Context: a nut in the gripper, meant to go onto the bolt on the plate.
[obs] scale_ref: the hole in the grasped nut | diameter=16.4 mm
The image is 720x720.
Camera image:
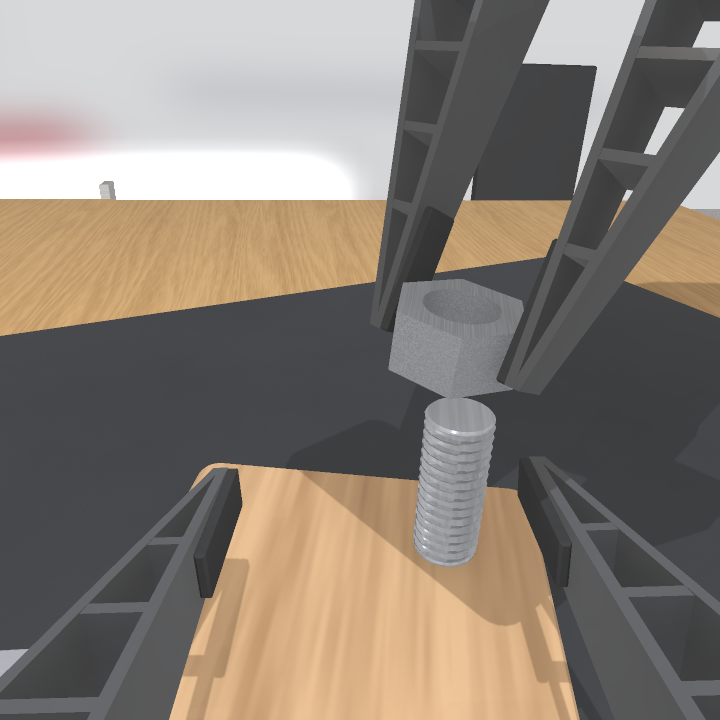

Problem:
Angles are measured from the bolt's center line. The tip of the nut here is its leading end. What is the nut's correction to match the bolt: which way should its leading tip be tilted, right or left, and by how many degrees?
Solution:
Right, 5 degrees
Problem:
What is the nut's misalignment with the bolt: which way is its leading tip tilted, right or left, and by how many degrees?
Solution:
Left, 5 degrees
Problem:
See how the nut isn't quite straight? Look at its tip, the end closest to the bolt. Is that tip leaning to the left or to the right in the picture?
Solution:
Left
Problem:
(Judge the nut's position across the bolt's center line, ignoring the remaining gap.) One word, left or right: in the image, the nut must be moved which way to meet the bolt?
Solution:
right
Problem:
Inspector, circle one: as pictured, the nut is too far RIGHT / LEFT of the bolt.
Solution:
Left
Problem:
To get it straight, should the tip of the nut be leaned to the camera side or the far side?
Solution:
Lean it 3° to the camera side.
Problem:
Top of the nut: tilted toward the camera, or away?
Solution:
Toward
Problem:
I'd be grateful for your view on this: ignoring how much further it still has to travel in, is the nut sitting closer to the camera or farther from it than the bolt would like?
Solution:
farther
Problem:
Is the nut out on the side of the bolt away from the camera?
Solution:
Yes
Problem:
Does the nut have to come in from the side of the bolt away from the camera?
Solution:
Yes
